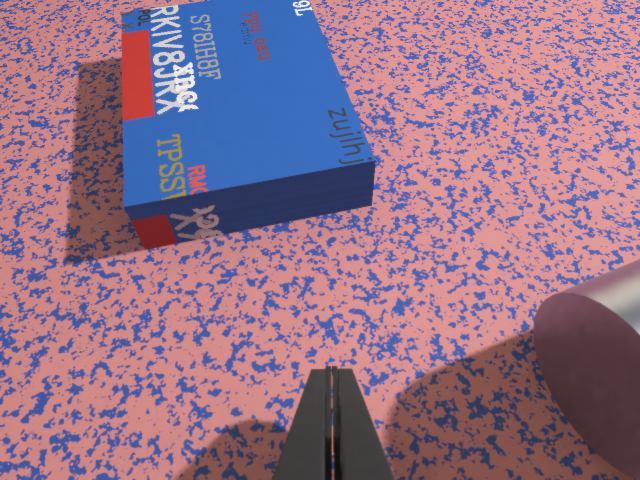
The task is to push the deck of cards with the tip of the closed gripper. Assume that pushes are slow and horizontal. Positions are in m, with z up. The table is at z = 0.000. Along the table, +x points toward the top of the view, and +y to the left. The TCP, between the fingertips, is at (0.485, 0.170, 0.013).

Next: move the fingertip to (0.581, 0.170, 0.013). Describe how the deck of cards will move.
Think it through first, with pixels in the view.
The push goes from (331, 391) to (328, 108).
In the view, it goes mostly up.
The center of mass is at (235, 100). Projected to the push's height, it's at (233, 91).
The push's line passes right of the center of mass.
Pushing up, right of the center of mass, turns it counterclockwise.
Answer: It slides, and turns counterclockwise by about 20° (seen from above).
